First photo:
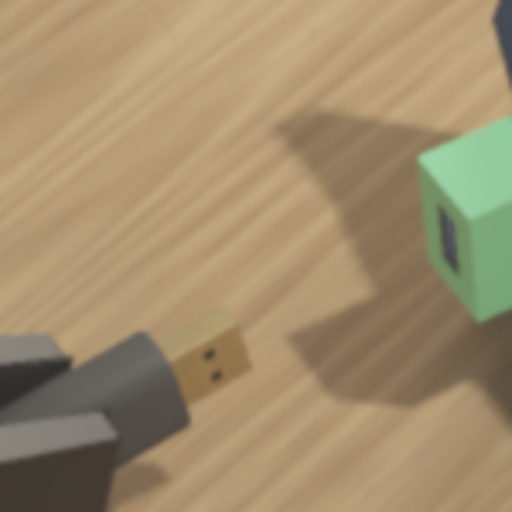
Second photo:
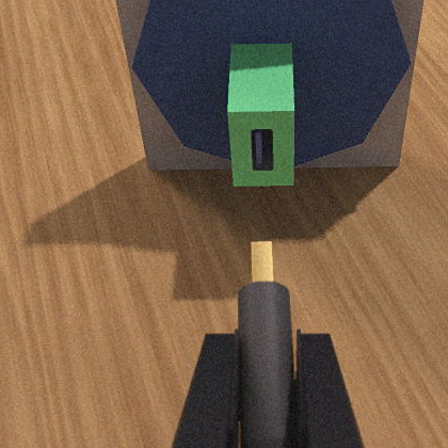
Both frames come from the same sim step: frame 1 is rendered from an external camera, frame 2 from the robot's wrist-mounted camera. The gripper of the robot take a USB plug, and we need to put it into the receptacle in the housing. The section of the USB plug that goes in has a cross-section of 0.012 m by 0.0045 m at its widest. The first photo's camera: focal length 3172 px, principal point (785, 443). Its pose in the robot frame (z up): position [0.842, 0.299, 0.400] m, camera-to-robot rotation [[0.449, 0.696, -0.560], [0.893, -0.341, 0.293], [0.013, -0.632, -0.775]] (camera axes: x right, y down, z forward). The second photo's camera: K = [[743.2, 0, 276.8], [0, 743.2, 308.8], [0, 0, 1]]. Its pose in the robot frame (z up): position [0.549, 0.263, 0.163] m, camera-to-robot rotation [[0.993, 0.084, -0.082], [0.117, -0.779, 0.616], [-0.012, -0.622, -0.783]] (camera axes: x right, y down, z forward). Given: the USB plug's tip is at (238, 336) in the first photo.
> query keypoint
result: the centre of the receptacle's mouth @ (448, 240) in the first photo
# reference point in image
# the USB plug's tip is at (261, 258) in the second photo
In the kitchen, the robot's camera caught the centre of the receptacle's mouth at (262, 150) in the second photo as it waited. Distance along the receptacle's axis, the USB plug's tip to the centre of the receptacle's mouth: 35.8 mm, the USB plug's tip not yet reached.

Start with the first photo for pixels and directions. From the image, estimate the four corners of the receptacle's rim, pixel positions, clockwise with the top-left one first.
(436, 201), (454, 222), (460, 279), (442, 258)

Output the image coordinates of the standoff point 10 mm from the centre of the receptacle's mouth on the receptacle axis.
(391, 267)

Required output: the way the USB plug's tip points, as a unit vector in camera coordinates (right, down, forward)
[0.81, -0.51, 0.30]

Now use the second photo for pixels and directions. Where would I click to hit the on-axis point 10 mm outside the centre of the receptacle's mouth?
(262, 178)

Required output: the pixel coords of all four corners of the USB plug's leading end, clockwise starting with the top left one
(250, 241), (272, 240), (272, 274), (251, 274)

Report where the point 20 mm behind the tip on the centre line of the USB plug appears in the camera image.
(265, 338)

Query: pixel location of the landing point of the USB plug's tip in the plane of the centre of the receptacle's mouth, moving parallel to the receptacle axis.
(262, 149)

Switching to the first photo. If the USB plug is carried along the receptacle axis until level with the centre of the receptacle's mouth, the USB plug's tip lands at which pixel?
(448, 239)

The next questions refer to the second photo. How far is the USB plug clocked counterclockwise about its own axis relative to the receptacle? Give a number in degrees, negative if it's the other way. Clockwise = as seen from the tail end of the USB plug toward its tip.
-1

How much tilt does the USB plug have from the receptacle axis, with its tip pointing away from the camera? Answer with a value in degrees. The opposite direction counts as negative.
-6

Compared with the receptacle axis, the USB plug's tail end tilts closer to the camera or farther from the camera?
Farther

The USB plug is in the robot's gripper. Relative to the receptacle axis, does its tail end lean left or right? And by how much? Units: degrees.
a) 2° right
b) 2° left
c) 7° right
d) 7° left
a

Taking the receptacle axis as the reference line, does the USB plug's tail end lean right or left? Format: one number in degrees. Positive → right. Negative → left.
2

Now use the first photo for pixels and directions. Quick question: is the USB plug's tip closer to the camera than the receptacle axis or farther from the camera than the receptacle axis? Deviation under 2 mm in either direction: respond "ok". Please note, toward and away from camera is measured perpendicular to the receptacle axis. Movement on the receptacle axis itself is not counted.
ok
